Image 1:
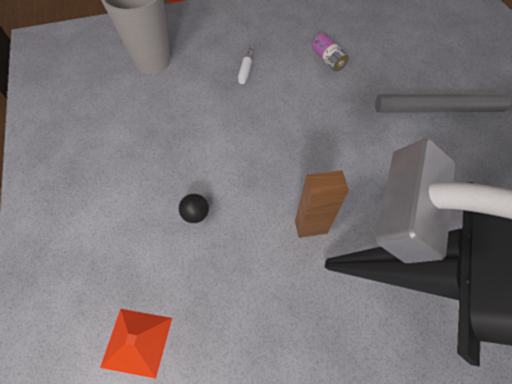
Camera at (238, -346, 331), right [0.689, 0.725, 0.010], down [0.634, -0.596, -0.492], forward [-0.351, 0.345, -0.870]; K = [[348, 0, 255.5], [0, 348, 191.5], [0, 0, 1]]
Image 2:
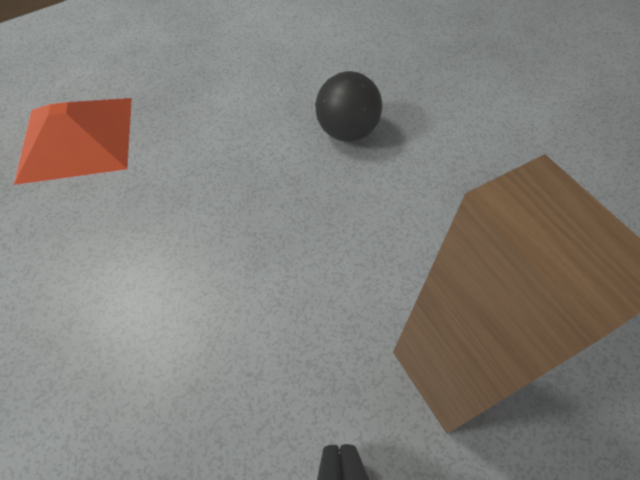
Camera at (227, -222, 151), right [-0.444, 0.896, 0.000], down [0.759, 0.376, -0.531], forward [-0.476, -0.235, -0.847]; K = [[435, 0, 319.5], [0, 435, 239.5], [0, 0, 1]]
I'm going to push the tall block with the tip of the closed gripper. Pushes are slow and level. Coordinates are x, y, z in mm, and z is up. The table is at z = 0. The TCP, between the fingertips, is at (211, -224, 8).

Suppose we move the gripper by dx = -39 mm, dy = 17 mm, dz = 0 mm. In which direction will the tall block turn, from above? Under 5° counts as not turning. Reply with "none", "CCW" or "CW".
CW

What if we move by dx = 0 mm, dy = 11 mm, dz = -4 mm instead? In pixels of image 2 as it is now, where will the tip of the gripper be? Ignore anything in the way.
(372, 471)

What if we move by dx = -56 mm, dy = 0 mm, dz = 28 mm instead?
(420, 257)
